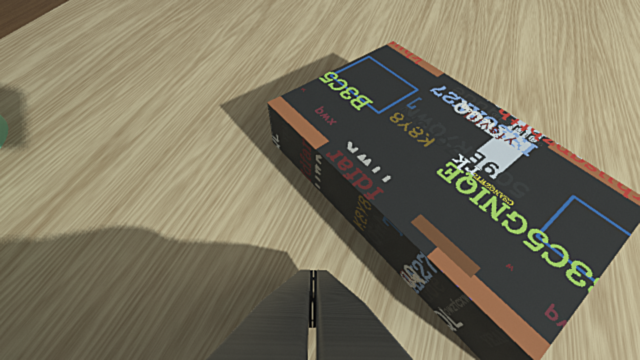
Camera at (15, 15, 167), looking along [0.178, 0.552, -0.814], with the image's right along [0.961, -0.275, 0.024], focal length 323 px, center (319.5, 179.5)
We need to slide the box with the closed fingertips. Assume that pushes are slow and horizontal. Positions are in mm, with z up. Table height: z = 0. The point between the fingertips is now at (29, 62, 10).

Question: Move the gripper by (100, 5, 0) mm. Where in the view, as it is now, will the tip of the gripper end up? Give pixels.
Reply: (487, 227)

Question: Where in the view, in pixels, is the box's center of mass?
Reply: (431, 167)

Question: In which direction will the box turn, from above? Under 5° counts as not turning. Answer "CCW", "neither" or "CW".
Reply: CCW

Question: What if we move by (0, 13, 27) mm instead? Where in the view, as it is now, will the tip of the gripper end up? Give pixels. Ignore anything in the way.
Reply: (306, 237)
